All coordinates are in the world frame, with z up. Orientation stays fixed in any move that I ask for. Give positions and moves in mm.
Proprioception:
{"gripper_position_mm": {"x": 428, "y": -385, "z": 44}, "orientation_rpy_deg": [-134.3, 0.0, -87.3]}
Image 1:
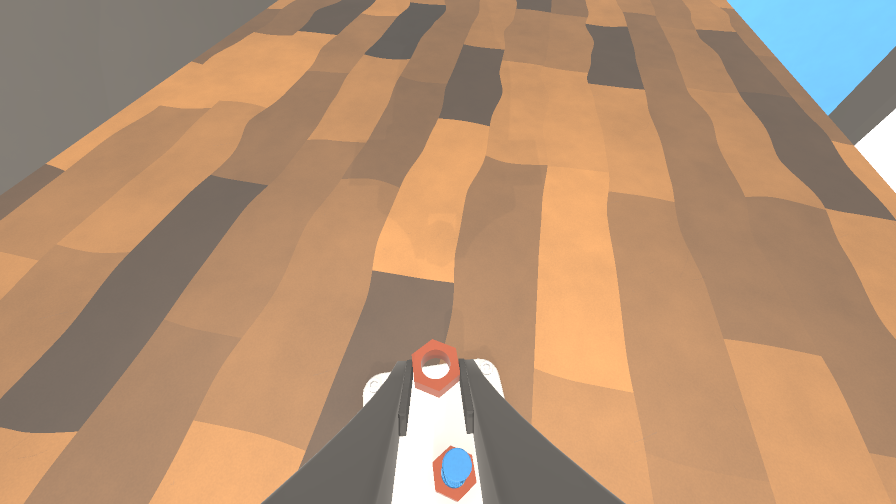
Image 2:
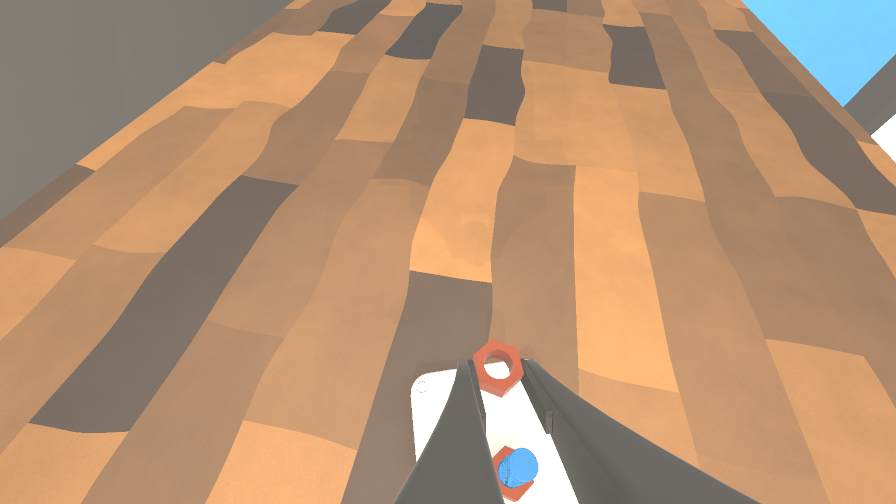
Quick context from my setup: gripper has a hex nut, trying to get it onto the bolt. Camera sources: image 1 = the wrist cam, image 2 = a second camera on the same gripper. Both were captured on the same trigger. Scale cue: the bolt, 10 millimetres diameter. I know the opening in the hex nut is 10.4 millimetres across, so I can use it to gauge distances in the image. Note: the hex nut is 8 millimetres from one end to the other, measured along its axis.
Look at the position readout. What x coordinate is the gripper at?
428 mm
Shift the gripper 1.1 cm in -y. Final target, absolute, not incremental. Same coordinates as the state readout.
{"x": 428, "y": -396, "z": 44}
